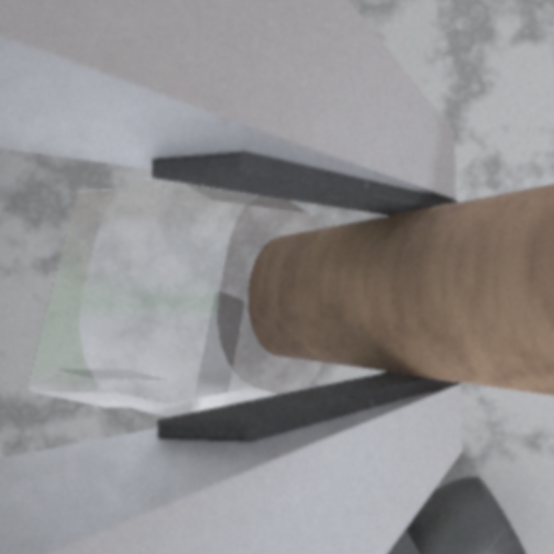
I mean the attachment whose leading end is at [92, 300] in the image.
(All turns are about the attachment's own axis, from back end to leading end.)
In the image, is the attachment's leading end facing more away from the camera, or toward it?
away
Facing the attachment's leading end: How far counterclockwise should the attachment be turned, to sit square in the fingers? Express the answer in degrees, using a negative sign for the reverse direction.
-17
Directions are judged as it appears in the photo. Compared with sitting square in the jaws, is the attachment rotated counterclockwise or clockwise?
clockwise
